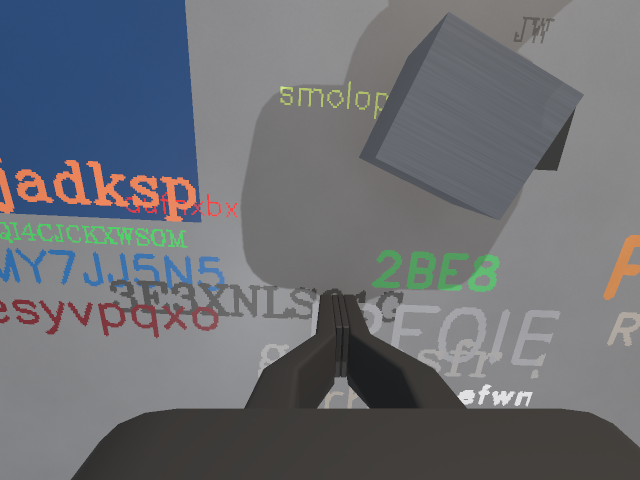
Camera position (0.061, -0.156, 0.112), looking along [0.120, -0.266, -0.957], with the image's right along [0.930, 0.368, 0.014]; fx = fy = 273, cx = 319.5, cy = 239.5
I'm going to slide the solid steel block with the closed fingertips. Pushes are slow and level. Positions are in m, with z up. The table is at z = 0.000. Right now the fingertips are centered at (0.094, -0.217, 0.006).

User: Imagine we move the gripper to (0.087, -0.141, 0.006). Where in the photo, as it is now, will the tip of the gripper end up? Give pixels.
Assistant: (395, 144)

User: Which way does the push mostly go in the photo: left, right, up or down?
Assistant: up

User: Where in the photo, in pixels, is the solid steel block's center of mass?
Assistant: (450, 131)

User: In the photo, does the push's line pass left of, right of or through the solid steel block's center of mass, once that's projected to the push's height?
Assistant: Left of it

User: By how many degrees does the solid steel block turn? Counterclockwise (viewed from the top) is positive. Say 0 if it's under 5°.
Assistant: -26
